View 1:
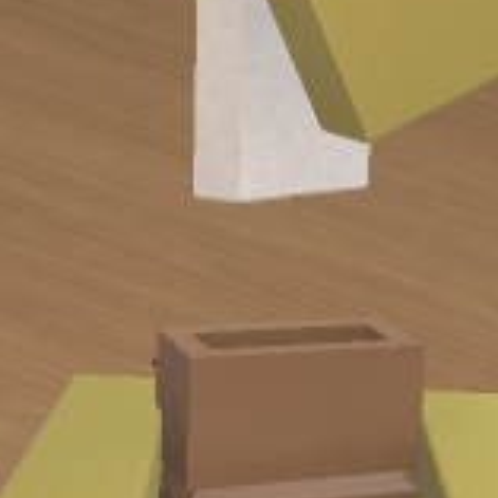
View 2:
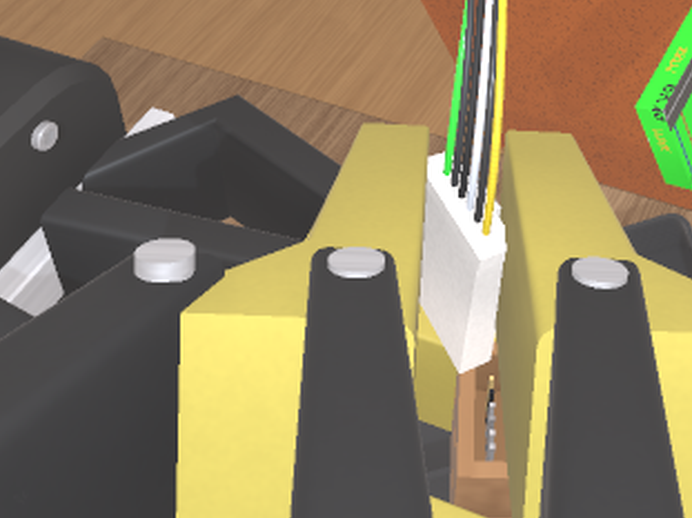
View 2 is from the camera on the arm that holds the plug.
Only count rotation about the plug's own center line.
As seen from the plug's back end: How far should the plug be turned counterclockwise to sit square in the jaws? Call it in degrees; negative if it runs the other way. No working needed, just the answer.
-29
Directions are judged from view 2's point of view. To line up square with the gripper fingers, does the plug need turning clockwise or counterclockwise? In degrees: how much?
clockwise, 29 degrees
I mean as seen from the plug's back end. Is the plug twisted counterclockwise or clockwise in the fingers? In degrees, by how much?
counterclockwise, 29 degrees
